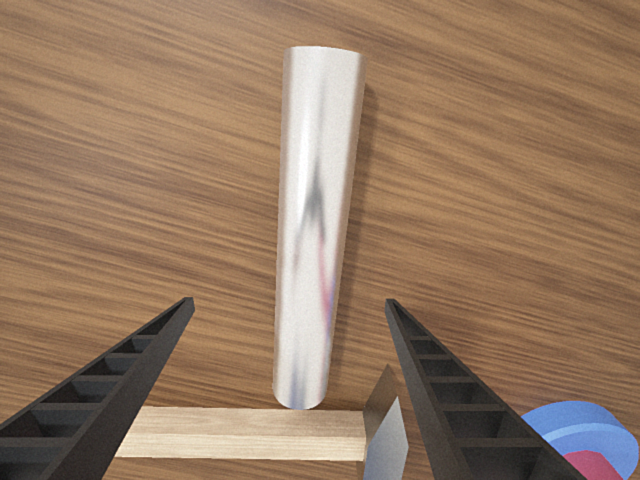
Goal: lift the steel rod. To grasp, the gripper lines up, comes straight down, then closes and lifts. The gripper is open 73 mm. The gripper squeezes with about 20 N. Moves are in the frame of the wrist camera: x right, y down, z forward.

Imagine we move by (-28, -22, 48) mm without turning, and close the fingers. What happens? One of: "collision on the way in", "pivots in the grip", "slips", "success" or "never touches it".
collision on the way in

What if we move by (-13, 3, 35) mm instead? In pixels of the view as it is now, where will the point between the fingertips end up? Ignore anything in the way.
(270, 295)

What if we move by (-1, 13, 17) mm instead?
(292, 326)
